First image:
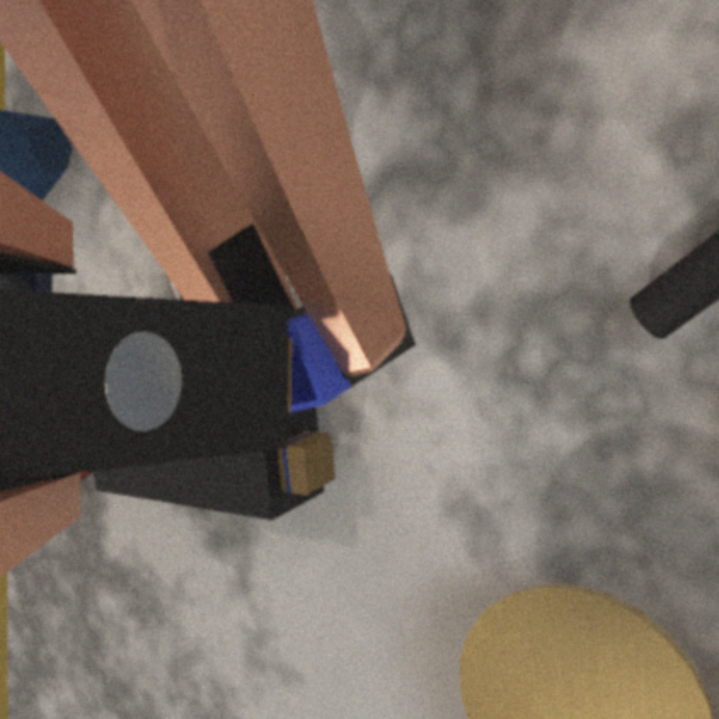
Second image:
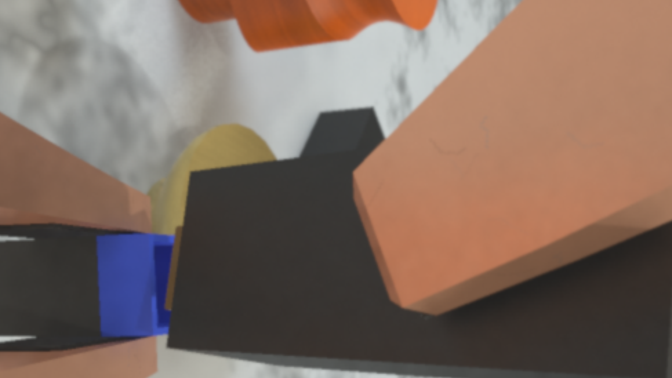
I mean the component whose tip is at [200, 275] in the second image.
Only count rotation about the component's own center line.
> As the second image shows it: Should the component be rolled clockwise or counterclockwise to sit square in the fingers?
Counterclockwise
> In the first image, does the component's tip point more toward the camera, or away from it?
Away
